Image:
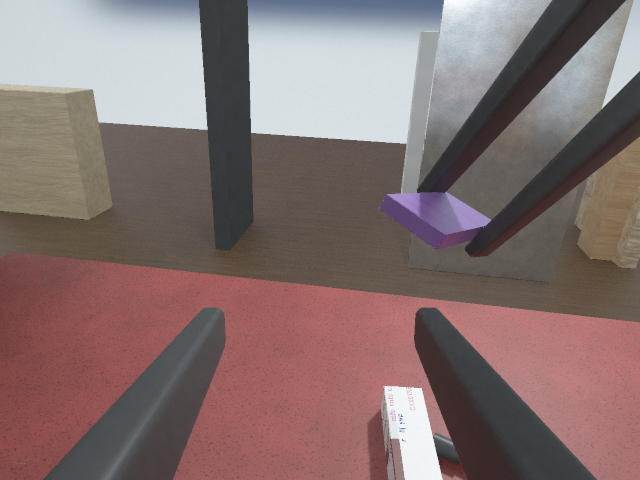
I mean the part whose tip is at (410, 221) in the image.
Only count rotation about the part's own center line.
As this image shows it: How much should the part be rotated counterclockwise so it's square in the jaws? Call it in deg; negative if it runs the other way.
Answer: -13
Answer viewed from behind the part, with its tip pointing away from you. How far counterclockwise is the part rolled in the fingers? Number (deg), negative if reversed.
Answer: -13
